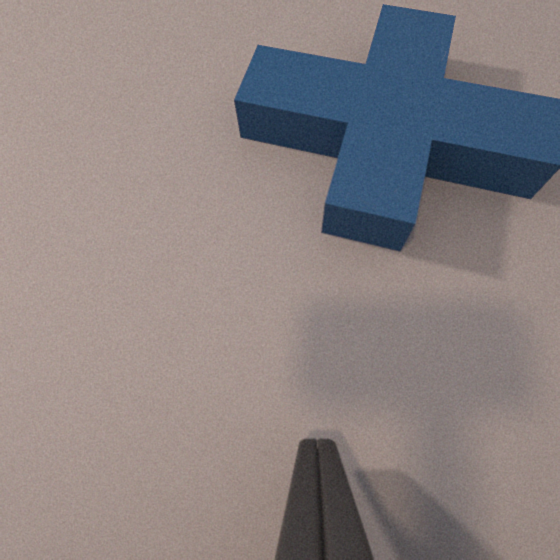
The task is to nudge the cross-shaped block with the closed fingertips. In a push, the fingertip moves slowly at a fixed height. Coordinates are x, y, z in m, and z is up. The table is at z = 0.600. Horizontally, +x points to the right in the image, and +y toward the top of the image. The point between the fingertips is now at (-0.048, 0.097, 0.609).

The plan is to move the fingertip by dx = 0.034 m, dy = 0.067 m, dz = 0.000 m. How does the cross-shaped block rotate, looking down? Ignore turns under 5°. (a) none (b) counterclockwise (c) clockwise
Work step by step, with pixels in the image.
The push goes from (317, 443) to (426, 194).
In the image, it goes mostly up.
The center of mass is at (391, 120).
The push's line passes right of the center of mass.
Pushing up, right of the center of mass, turns it counterclockwise.
Answer: b
